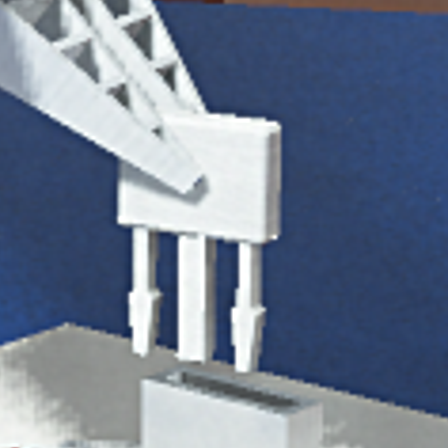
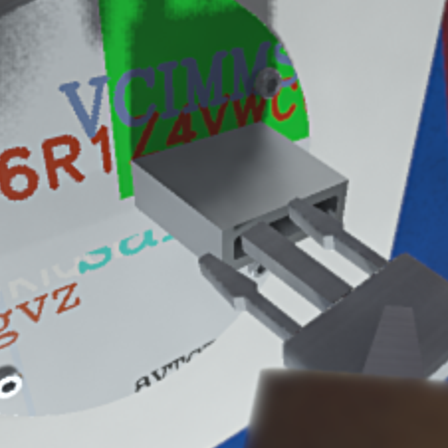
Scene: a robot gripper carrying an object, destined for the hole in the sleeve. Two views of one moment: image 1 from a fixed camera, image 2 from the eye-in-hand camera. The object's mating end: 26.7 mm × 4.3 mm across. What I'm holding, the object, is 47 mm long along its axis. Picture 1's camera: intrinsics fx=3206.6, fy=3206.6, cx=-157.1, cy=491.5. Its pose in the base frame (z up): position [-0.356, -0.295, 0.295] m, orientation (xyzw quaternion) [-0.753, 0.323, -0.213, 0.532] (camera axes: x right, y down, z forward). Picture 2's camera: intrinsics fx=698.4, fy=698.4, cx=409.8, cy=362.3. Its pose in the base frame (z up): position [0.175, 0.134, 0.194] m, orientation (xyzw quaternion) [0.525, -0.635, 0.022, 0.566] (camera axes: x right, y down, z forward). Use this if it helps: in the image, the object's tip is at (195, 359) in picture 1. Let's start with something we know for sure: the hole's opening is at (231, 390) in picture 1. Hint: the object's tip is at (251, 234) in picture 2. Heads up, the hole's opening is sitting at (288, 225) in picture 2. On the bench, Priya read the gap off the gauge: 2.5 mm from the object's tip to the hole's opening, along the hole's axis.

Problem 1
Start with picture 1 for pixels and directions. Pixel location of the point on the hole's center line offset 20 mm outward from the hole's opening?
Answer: (233, 285)
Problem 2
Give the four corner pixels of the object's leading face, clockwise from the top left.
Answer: (133, 352), (143, 346), (258, 366), (248, 372)
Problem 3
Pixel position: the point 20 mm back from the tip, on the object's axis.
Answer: (197, 256)
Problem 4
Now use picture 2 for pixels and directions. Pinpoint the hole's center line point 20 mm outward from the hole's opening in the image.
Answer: (358, 277)
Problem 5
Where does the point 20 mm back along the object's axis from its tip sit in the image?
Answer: (326, 291)
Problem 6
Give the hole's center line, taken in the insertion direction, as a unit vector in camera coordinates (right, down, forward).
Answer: [-0.74, -0.57, 0.36]
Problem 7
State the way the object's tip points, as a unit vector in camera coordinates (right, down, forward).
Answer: [-0.74, -0.57, 0.36]
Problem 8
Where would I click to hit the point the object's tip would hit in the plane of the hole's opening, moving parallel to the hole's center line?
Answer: (242, 228)
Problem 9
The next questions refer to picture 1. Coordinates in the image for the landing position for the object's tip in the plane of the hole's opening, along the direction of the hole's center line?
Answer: (195, 371)
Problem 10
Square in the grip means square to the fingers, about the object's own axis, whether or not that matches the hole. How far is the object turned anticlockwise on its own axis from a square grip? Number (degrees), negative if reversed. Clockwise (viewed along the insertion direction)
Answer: 0.0
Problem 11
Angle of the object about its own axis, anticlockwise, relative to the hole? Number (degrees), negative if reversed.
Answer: 11.3
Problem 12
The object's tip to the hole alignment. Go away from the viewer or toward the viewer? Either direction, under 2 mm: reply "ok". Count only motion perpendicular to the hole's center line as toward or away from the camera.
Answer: Toward
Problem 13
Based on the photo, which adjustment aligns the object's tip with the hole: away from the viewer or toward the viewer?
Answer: Toward
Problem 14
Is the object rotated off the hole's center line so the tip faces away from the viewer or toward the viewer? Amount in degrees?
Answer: 0.1° away
